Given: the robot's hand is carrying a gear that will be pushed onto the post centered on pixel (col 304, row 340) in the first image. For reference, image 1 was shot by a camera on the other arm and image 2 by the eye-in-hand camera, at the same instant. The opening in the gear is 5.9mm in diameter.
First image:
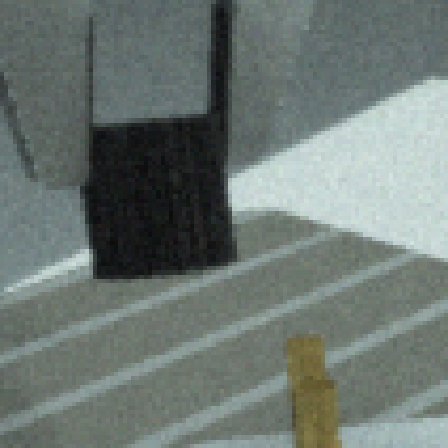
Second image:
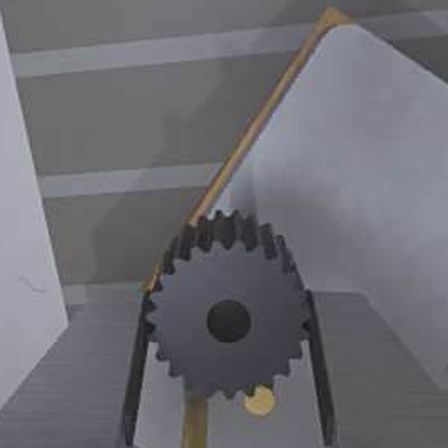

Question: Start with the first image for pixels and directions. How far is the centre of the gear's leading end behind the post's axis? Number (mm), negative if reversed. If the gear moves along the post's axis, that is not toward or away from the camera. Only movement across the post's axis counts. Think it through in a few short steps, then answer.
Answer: The first image: leading end at x=166, y=268, post at x=304, y=340
The second image: leading end at x=228, y=275, post at x=259, y=401
Let g be the gap along the axis, d the offset away from the first image's camera, and s the offset to the right in the first image
s ≈ -18.6 mm
In the first image it looks 12.5 mm out along the axis: 0.97 g + 0.23 d + 0.01 s = 12.5
In the second image it looks -19.5 mm out along the axis: 0.48 g - 0.7 d + 0.52 s = -19.5
Solving: g = 8.4 mm, d = 19.8 mm
Answer: +19.8

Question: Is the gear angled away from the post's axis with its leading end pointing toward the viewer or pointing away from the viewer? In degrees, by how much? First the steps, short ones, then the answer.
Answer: If it were straight, the gear would be seen about 80° from end-on
It's seen about 83° from end-on
Its tail end leans 83 - 80 = 3° away from the viewer, so its leading end points toward the viewer
Answer: Toward, 3 degrees
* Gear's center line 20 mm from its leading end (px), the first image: x=147, y=133
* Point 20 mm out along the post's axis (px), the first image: x=291, y=197
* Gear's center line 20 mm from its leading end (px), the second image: x=228, y=316
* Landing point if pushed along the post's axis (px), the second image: x=228, y=258
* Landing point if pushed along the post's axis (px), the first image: x=172, y=322

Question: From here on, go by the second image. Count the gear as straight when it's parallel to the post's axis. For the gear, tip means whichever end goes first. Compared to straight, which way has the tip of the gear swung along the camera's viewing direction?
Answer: Away from the camera

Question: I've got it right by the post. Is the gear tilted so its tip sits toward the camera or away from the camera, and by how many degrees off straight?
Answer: Tip away from the camera, 3°
